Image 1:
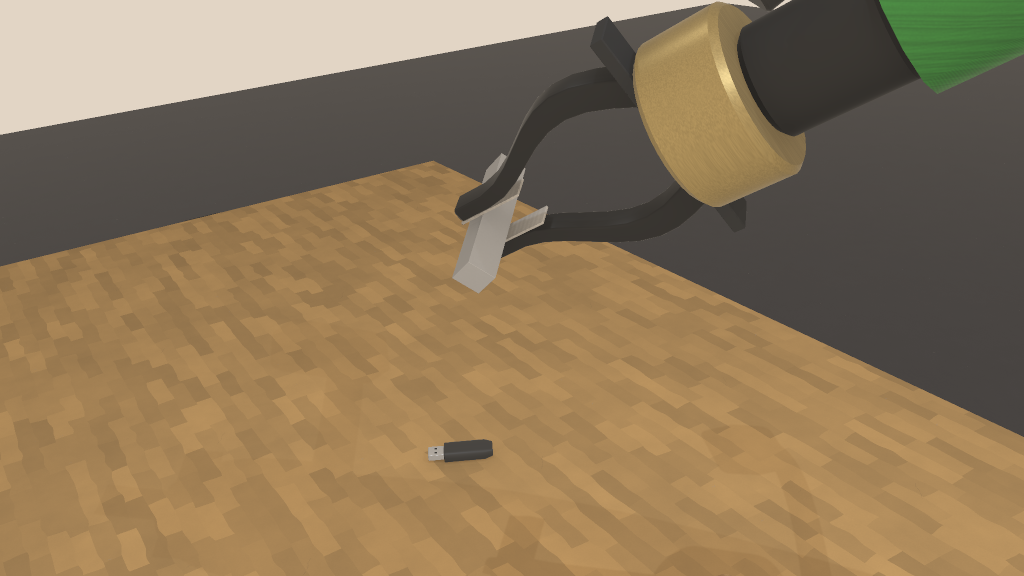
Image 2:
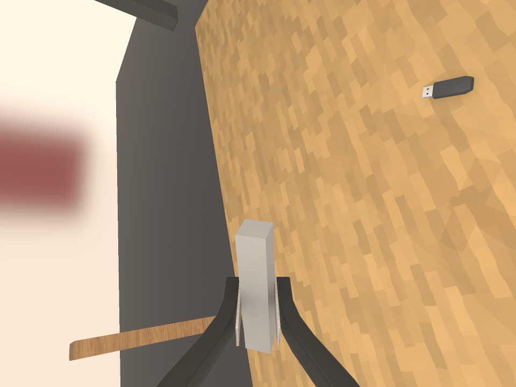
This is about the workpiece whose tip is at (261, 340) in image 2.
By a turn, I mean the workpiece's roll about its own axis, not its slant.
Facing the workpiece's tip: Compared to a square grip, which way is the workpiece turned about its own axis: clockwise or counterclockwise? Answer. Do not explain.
counterclockwise
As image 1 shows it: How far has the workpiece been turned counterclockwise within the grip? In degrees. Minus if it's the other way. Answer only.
16
